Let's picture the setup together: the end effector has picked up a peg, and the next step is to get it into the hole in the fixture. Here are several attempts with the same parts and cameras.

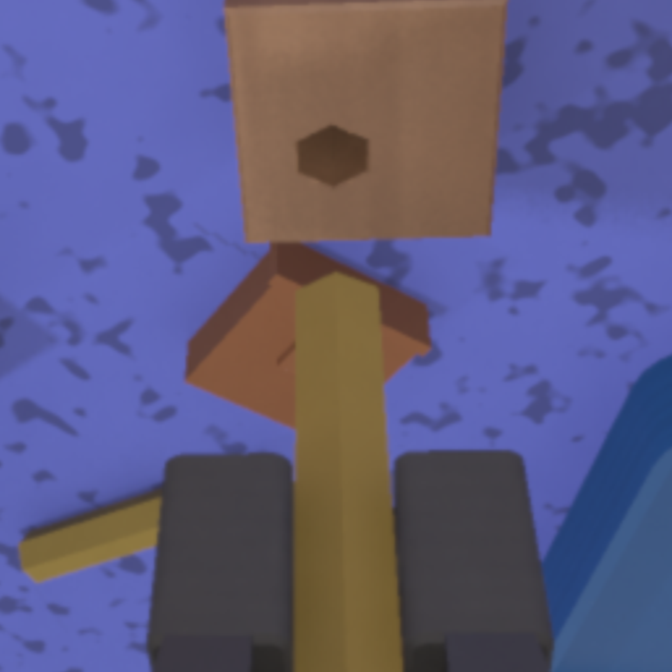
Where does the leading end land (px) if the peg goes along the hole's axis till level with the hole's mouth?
[332, 116]

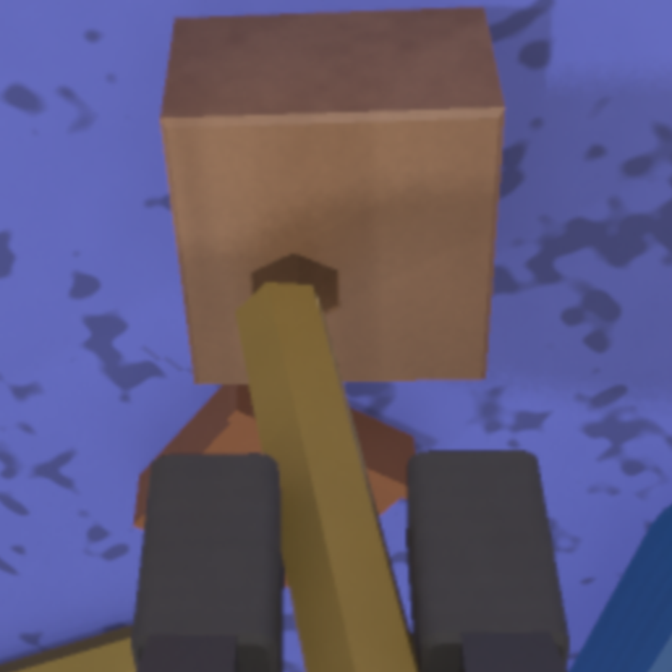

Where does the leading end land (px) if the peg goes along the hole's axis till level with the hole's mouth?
[280, 296]

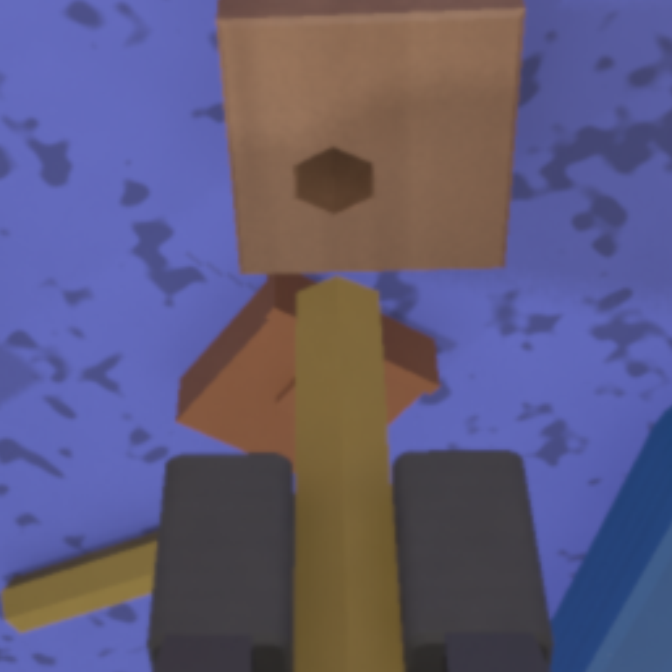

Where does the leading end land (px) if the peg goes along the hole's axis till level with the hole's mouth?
[334, 182]

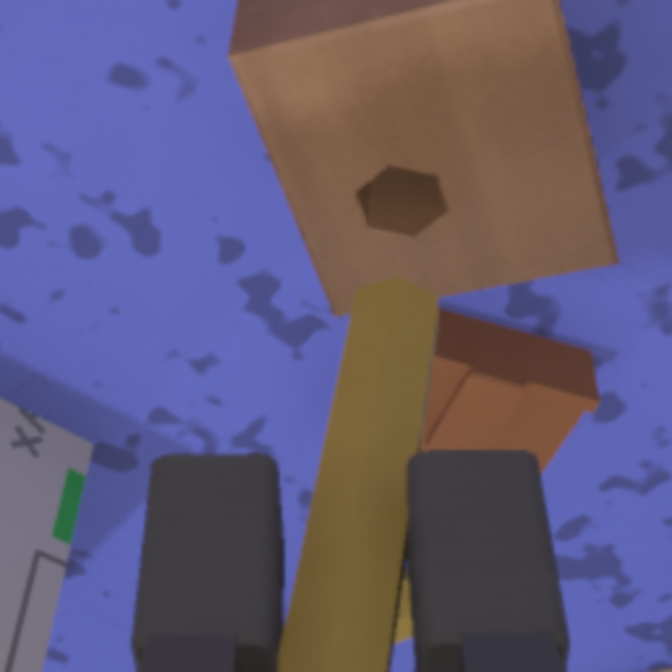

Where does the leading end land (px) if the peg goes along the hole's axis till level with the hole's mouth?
[396, 242]

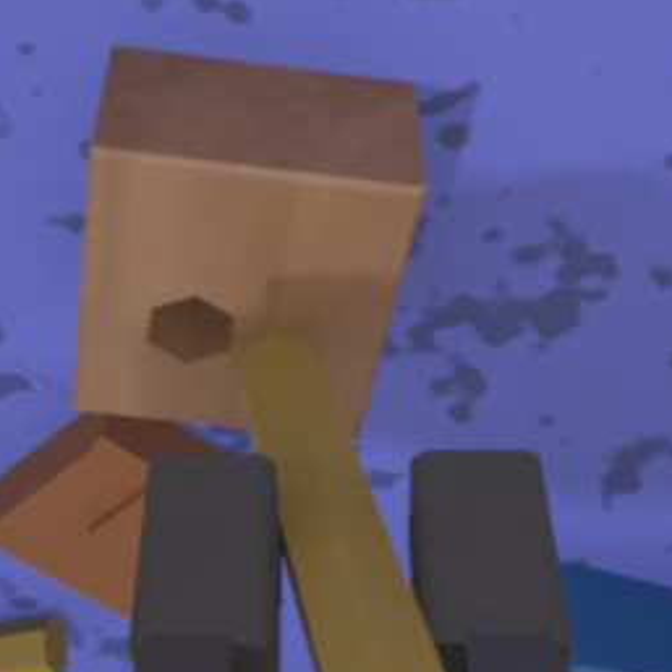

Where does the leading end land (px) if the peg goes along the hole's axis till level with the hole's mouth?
[276, 358]

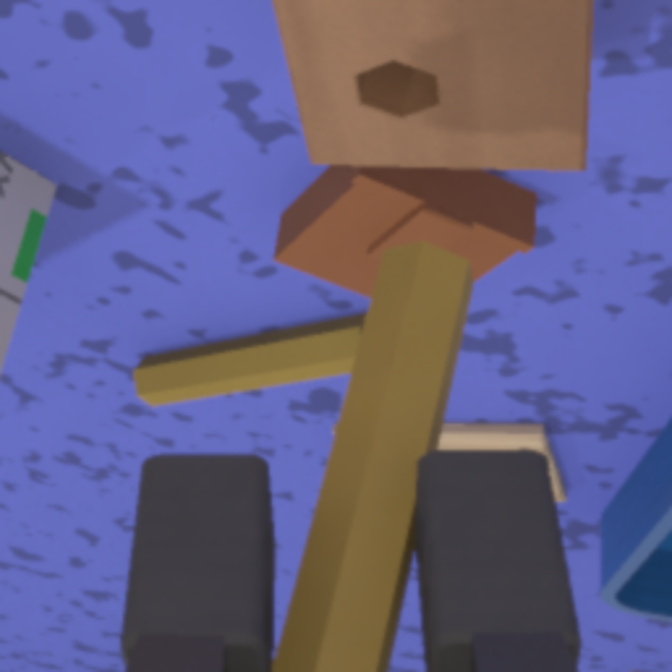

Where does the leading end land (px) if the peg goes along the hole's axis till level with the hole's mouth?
[446, 86]

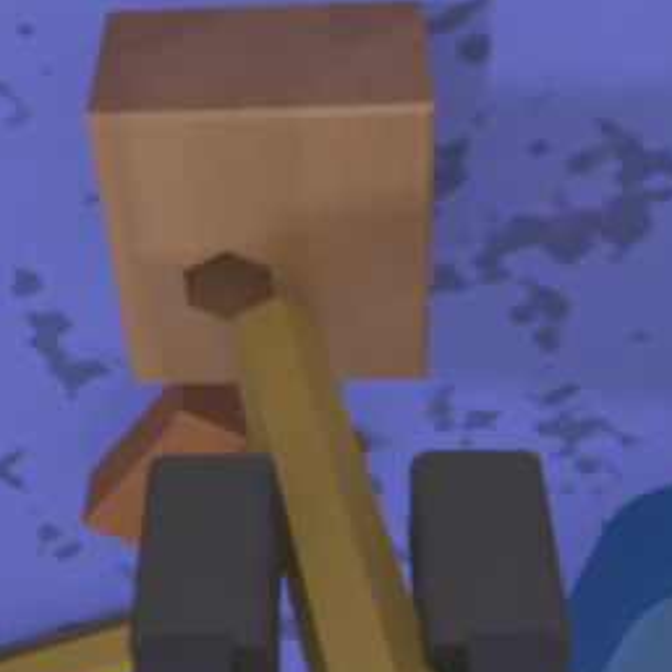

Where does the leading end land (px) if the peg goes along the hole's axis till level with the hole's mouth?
[272, 325]

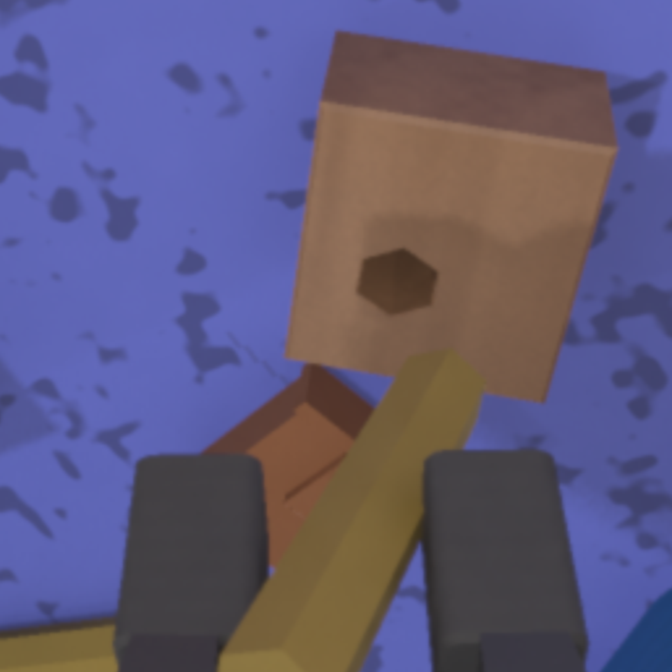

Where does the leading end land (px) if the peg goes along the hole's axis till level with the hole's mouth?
[447, 282]
